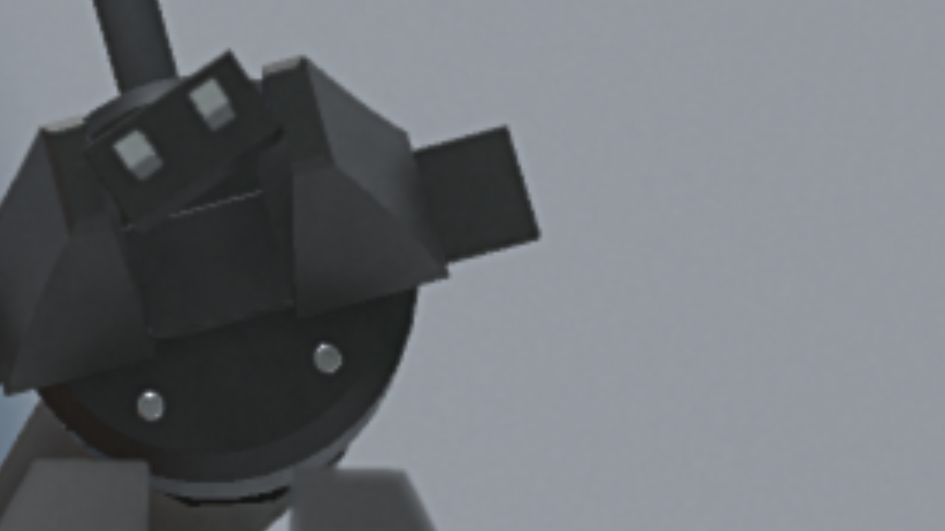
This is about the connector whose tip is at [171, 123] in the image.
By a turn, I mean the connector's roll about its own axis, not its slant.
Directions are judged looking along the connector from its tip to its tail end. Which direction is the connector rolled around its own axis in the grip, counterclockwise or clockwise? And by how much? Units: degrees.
counterclockwise, 19°
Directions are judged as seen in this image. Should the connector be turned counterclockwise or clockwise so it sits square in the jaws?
clockwise
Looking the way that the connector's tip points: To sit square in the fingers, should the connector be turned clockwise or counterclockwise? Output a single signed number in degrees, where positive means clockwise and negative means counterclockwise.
-19
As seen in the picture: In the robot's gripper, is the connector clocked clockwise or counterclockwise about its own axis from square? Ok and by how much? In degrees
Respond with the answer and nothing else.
counterclockwise, 19°
